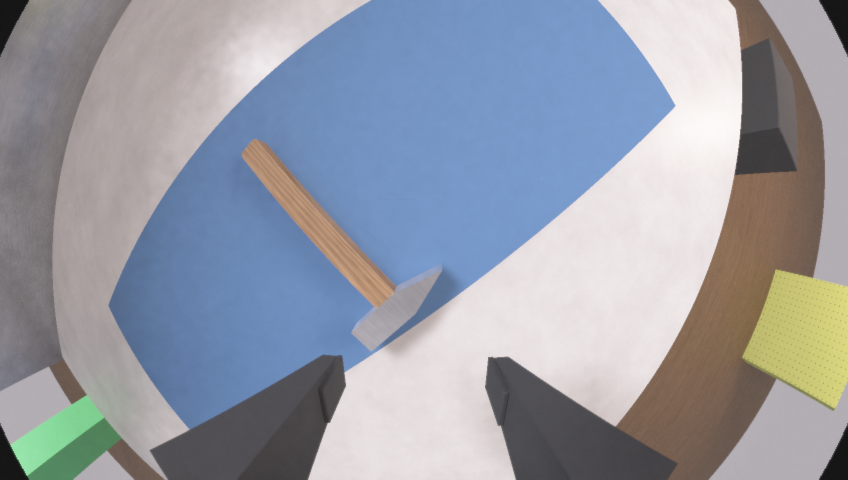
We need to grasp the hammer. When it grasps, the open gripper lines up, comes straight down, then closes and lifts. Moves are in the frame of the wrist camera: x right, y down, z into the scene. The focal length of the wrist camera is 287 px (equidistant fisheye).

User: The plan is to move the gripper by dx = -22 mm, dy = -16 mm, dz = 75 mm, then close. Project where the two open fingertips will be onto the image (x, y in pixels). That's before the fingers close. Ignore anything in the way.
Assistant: (341, 300) and (431, 302)

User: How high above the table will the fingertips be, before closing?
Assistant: 23 mm

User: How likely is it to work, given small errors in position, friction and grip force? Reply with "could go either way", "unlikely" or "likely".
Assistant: unlikely
